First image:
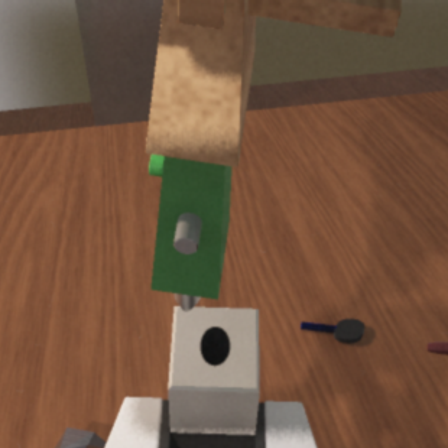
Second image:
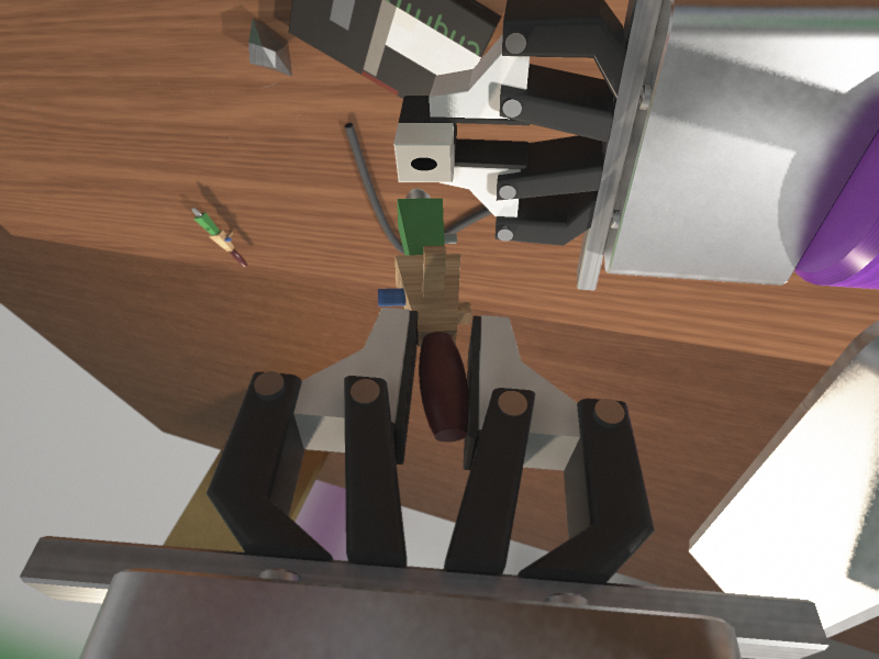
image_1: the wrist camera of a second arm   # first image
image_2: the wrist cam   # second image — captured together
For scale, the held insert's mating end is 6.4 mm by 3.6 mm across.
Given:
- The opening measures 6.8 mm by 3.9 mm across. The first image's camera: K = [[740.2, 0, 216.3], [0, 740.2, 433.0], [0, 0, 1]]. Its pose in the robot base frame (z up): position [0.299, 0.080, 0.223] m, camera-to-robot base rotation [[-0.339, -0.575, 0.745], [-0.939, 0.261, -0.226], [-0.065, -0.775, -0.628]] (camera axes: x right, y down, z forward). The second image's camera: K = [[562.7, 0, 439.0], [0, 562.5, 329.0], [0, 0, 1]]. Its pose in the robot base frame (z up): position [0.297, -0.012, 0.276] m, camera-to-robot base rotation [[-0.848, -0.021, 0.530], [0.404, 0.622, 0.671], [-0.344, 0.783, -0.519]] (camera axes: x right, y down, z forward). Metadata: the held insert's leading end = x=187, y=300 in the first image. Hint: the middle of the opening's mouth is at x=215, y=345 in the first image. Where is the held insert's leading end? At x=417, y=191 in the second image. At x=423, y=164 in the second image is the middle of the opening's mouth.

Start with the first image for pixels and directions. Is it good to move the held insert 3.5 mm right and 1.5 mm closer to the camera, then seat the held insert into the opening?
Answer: Not yet. Swing the held insert's tail end 3 degrees left and 10 degrees farther from the camera, pivoting on its tip. Turn it 5 degrees counterclockwise, as seen from its tail end. Then make that move, and guide it straight in.
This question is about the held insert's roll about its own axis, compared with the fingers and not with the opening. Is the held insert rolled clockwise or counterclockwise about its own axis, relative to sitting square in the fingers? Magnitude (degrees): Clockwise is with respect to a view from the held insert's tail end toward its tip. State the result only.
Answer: 0 degrees
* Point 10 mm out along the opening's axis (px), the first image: x=216, y=289
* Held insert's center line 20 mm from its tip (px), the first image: x=196, y=183
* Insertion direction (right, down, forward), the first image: [-0.02, 0.56, 0.83]
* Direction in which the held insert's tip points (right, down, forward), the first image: [-0.08, 0.41, 0.91]
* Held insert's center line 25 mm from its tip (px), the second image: x=425, y=254
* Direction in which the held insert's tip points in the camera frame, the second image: [-0.10, -0.72, 0.69]
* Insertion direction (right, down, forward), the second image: [0.07, -0.77, 0.64]
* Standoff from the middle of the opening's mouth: 6.7 mm
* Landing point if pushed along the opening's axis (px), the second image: x=419, y=176
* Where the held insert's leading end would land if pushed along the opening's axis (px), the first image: x=188, y=336
